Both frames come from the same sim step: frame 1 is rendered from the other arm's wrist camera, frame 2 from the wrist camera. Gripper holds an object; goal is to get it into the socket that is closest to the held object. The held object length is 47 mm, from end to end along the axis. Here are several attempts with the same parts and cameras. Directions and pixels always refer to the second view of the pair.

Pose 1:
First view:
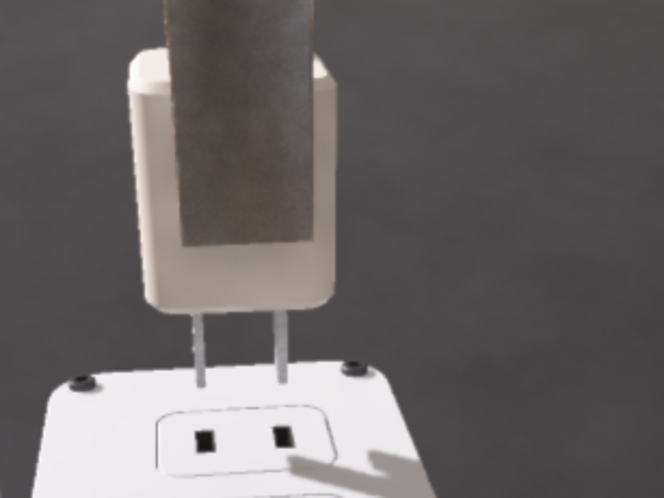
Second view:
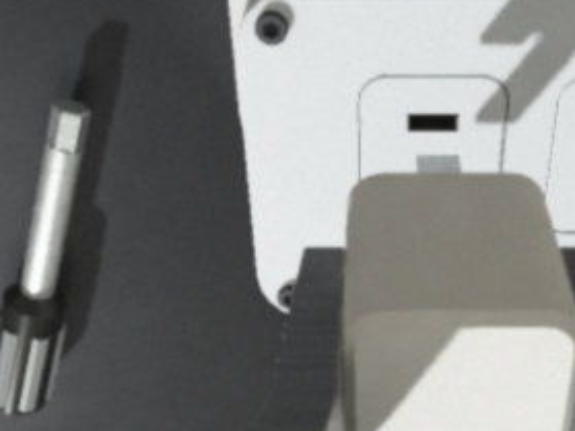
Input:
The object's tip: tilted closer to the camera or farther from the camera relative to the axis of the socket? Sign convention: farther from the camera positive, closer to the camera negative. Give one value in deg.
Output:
0
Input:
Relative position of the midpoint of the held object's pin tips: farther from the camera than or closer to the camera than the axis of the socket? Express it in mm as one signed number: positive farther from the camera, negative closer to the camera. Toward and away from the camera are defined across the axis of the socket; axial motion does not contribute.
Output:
0
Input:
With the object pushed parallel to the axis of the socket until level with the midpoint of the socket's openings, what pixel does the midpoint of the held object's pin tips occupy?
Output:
(431, 159)

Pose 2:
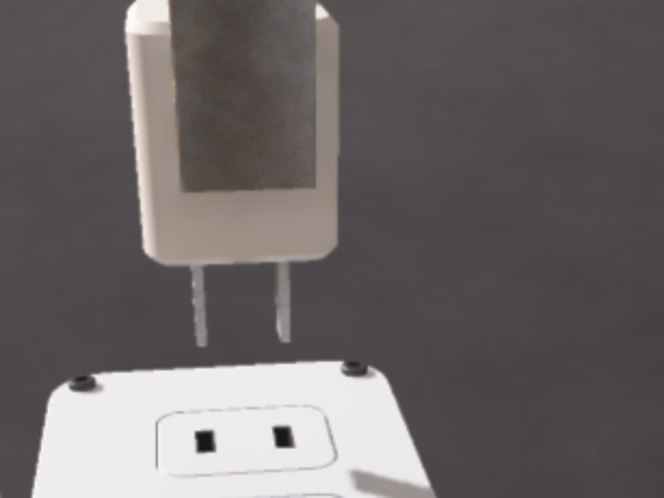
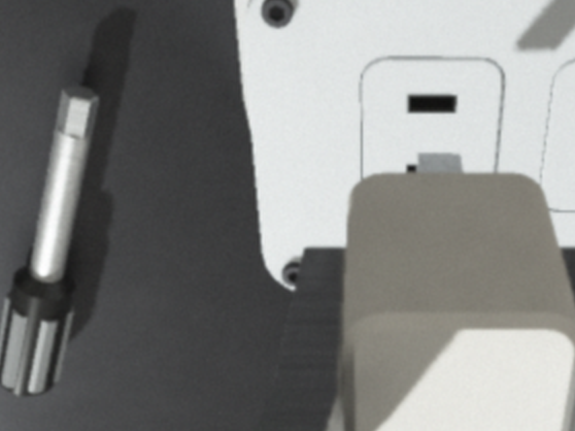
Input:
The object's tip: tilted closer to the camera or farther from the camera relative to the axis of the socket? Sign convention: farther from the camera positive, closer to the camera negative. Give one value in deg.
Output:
0
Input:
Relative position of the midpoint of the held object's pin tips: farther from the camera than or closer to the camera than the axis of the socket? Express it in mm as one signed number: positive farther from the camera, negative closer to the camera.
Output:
0
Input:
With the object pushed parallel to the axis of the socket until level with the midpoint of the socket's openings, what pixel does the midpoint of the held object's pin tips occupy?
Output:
(430, 137)

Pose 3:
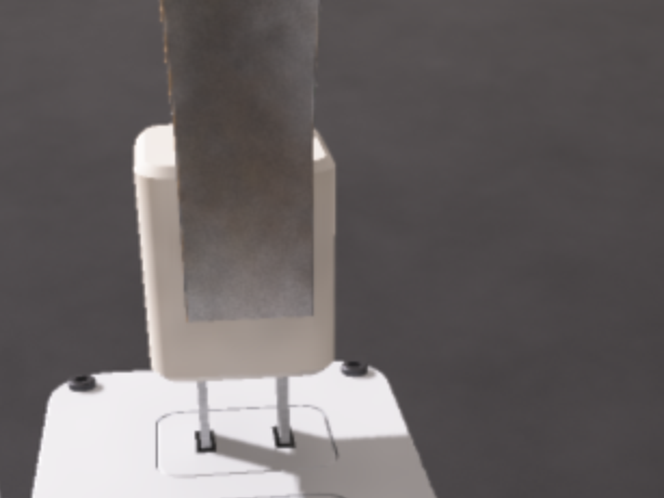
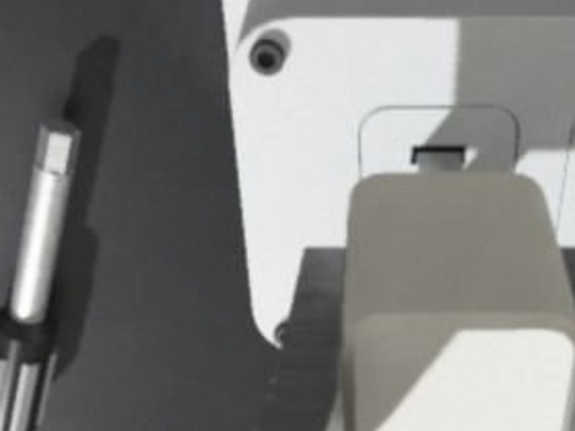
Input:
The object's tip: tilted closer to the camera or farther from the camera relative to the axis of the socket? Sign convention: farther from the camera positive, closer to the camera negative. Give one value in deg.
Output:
0
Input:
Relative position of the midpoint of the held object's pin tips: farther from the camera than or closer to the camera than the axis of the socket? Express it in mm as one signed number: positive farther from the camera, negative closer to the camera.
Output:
0
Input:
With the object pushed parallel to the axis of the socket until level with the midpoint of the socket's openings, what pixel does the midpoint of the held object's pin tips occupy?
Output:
(436, 193)
